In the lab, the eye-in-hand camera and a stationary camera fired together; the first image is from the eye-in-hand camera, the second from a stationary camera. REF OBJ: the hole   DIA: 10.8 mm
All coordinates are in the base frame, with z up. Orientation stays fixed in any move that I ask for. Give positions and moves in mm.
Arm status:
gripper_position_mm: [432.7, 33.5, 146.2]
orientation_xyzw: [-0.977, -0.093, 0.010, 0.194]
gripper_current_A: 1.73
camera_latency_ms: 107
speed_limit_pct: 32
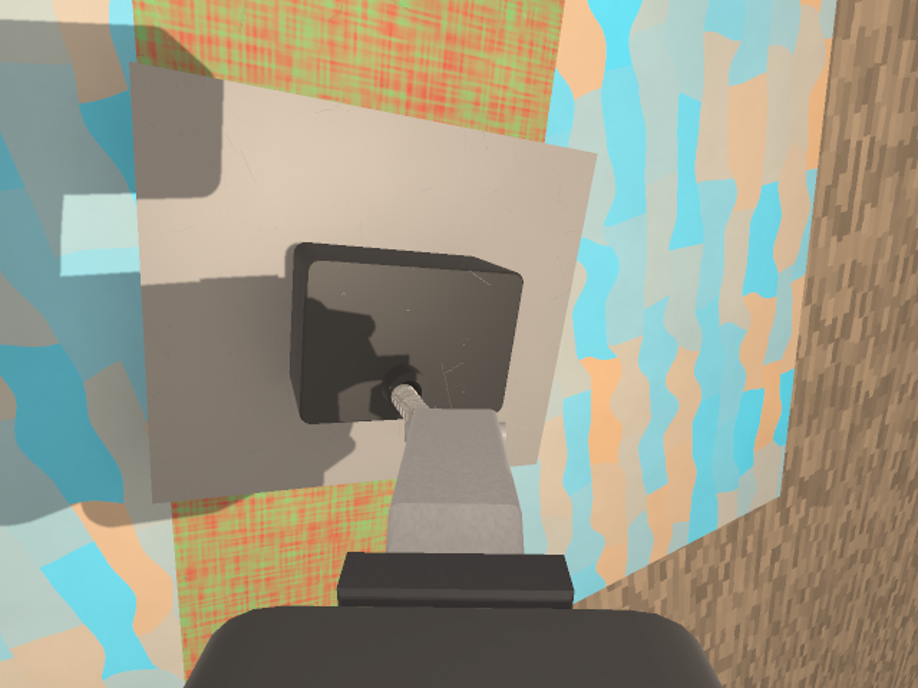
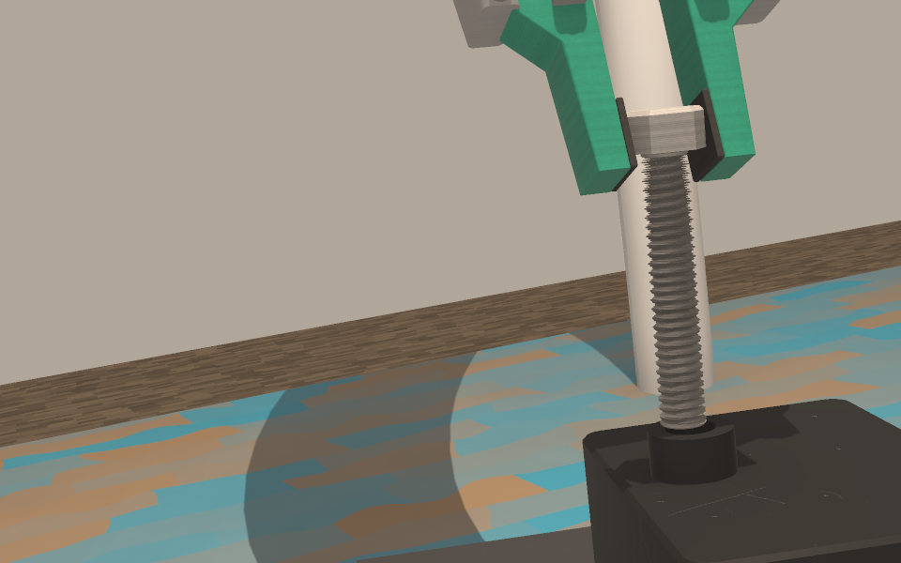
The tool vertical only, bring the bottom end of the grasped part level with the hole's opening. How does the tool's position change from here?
[0.0, 0.0, -0.2]

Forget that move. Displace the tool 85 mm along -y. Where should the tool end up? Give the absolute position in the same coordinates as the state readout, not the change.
[432.7, -51.5, 146.2]

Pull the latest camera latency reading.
107 ms
